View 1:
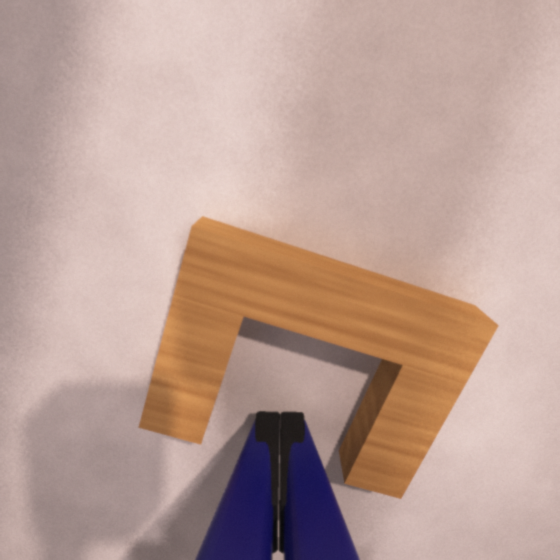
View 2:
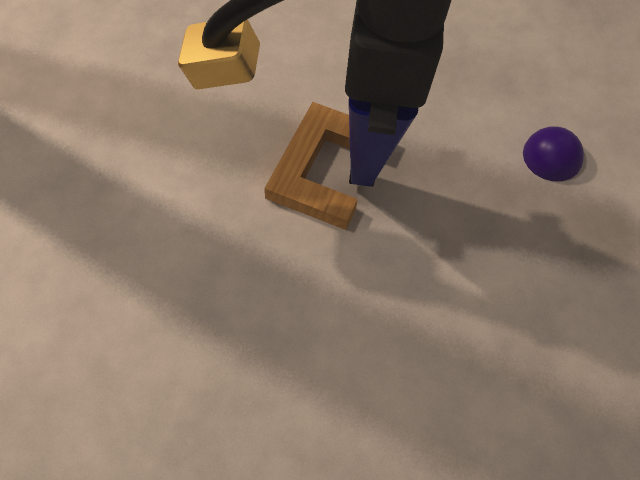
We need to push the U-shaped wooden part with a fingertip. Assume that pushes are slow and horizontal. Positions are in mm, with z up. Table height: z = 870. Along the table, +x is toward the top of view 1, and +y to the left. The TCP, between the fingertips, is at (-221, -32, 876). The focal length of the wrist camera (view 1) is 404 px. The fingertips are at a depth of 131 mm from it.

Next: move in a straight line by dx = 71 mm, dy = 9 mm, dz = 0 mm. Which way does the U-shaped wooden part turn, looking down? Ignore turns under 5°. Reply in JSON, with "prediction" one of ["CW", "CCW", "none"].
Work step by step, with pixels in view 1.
The push goes from (279, 433) to (247, 213).
In view 1, it goes mostly up.
The center of mass is at (314, 349).
The push's line passes left of the center of mass.
Pushing up, left of the center of mass, turns it clockwise.
Answer: {"prediction": "CW"}

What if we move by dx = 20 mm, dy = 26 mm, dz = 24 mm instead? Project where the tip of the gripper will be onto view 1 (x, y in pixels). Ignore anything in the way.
(176, 429)

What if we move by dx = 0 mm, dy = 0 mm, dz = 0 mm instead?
(279, 434)
